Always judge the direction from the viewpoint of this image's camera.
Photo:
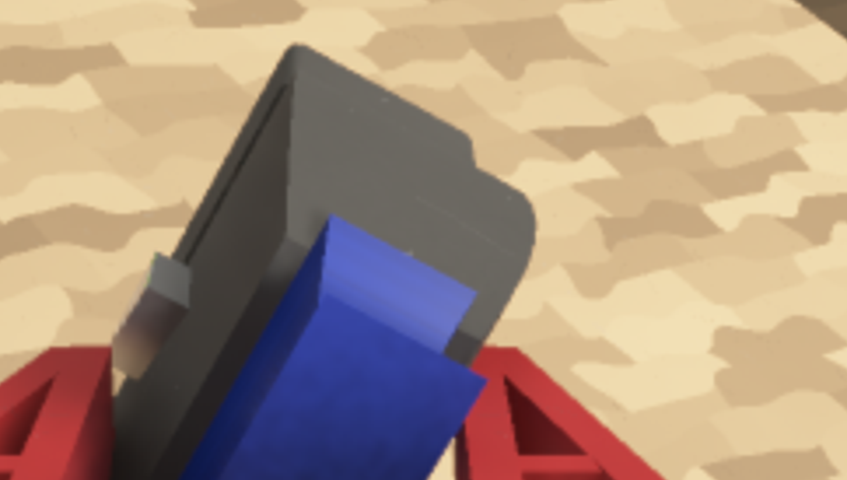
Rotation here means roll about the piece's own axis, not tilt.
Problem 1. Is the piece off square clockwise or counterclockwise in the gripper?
clockwise
